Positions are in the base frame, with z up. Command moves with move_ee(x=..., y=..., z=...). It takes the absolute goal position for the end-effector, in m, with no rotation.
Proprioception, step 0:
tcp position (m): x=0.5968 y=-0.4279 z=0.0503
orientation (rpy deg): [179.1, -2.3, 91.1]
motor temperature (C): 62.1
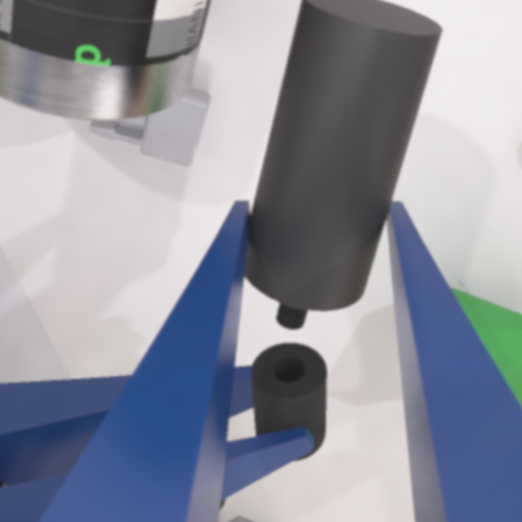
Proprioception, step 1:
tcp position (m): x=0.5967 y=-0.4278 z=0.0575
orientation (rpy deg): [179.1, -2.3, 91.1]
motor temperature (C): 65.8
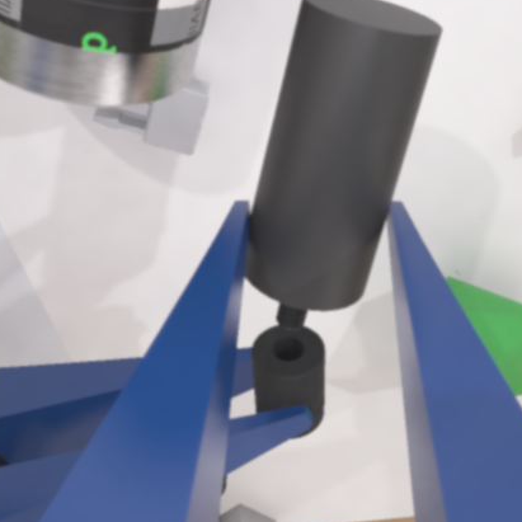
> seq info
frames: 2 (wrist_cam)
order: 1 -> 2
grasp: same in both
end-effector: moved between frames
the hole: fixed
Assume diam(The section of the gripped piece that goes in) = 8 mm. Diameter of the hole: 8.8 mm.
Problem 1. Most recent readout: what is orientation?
[179.1, -2.3, 91.1]
